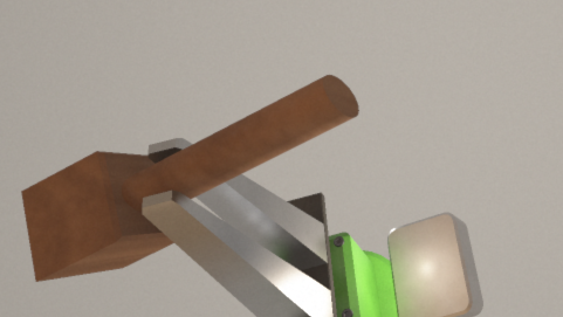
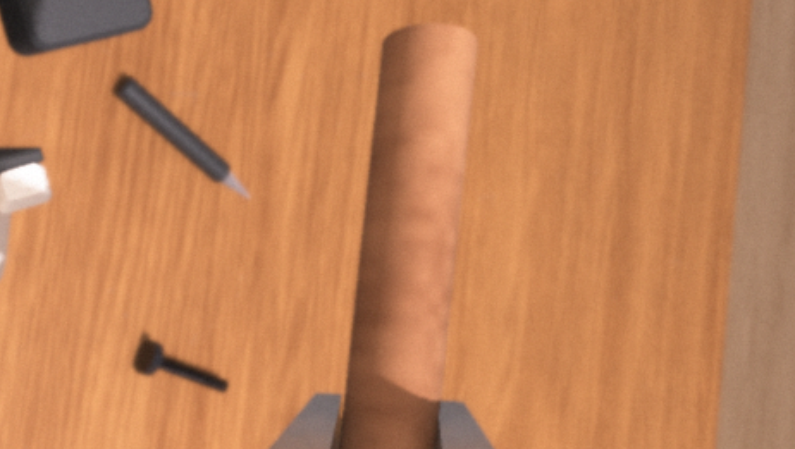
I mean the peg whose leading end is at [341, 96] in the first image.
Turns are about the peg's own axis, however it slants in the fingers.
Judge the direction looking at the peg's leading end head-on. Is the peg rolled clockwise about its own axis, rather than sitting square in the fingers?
no

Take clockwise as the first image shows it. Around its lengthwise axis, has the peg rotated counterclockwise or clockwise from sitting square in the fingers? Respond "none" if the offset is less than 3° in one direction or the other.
counterclockwise
